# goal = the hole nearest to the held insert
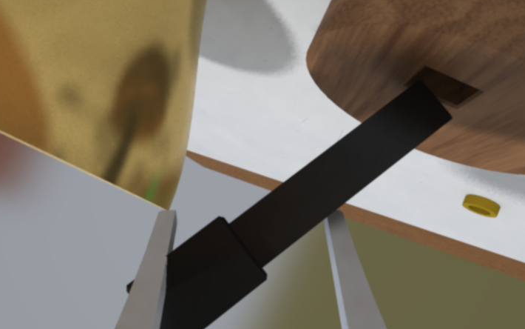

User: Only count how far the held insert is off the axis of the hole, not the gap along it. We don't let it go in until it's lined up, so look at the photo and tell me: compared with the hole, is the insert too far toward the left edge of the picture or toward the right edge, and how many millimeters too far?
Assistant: Toward the left edge, 2 mm
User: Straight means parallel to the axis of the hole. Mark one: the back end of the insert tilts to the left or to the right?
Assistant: left
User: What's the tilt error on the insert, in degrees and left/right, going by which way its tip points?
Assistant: 25.9° right
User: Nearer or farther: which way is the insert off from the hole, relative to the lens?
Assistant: Farther
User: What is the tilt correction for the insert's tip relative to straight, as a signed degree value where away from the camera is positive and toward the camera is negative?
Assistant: -11.1°
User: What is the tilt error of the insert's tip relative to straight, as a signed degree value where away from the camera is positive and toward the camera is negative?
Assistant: +11.1°
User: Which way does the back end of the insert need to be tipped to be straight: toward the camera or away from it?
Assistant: The back end needs to be tipped away from the camera.
